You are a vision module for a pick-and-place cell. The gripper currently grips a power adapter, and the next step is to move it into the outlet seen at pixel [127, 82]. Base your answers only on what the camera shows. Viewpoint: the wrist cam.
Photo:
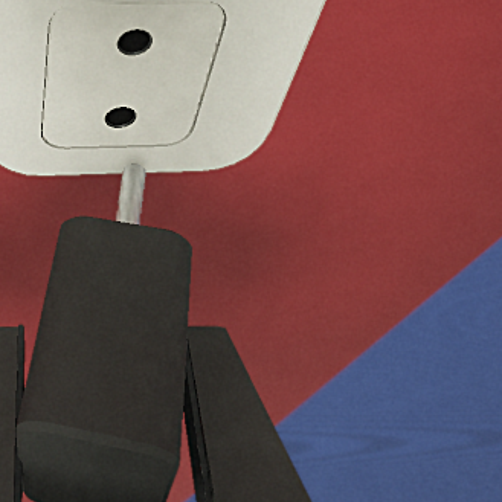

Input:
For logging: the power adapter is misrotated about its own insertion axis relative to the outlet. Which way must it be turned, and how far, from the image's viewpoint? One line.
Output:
clockwise 3 degrees
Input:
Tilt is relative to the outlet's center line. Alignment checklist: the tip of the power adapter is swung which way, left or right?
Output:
right
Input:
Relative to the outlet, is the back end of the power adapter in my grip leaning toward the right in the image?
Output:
No
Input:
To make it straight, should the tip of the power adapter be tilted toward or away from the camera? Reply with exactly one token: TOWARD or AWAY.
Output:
TOWARD
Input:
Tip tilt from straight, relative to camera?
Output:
5° away from the camera.
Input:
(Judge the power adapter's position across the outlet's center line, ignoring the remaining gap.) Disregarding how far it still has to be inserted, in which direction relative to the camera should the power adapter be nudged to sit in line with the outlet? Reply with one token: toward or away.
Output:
toward
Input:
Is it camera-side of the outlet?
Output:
No.
